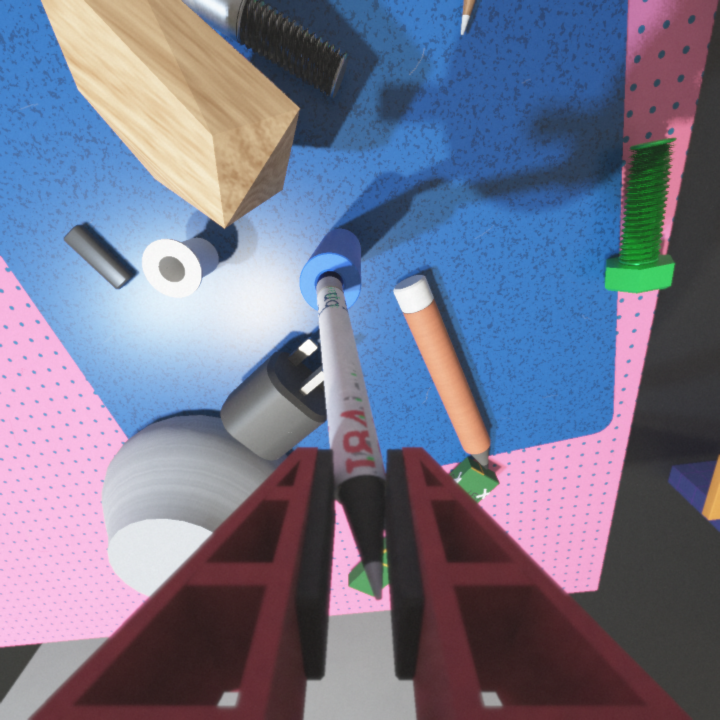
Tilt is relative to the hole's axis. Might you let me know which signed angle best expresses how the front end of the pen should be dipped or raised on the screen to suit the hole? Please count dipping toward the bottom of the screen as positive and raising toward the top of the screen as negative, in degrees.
+9°
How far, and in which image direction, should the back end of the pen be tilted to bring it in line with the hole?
8° to the left
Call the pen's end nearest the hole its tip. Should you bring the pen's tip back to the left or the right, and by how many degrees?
The right, 8°
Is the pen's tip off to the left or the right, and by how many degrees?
The left, 8°
